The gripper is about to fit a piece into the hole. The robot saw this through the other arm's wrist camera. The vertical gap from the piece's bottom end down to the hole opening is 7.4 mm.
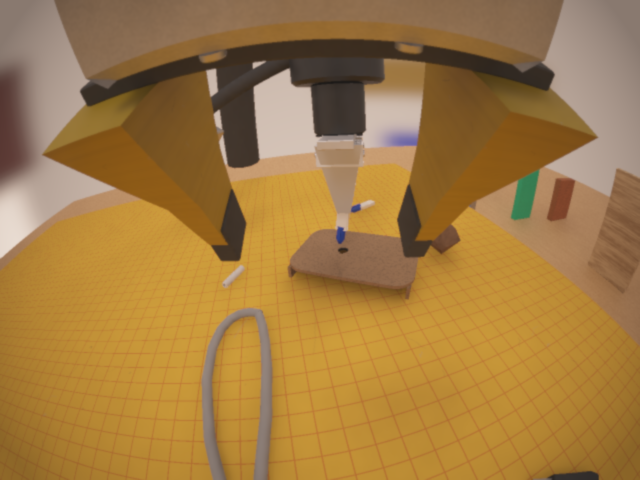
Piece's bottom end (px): (339, 242)
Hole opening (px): (343, 250)
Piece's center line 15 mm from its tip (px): (341, 227)
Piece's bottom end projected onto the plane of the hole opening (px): (340, 249)
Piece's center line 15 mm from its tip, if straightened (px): (339, 228)
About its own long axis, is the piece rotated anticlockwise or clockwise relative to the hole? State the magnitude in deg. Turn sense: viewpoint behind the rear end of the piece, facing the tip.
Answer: Unclear from this view: somewhere between 32 deg clockwise and 12 deg anticlockwise. I'd look again from closer, or from another side.
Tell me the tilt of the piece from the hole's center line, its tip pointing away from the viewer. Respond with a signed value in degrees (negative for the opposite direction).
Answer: -4
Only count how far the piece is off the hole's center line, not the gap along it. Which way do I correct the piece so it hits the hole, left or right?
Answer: right
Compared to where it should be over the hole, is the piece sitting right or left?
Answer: left
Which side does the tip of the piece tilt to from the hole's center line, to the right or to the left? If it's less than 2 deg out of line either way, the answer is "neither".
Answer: Left
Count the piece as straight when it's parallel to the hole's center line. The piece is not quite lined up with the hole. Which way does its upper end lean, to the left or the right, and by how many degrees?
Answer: To the right, 9°
